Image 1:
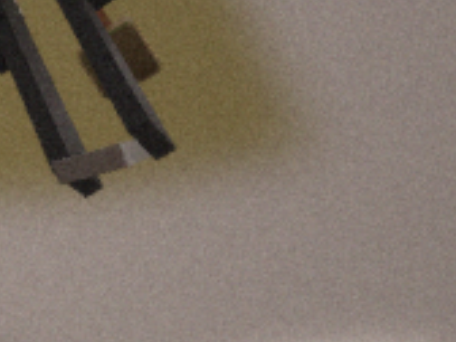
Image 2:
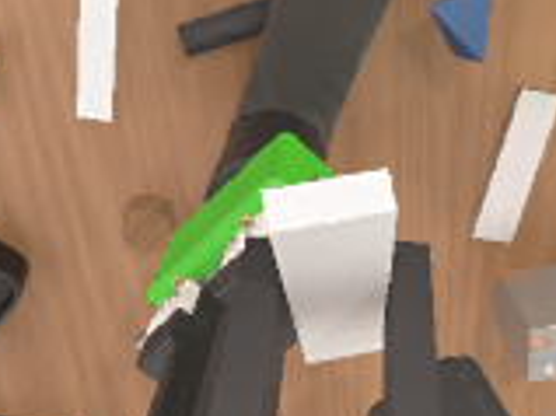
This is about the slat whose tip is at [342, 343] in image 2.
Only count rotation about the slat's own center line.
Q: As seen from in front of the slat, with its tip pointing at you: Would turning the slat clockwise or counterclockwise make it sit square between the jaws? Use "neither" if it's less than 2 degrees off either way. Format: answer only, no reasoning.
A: counterclockwise
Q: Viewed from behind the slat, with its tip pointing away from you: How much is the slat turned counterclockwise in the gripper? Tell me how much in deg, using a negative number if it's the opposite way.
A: 13
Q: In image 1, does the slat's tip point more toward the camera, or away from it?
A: toward
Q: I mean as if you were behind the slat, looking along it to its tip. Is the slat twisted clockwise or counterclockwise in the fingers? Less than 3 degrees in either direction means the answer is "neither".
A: counterclockwise
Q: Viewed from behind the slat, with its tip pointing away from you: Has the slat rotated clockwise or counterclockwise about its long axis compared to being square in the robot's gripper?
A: counterclockwise
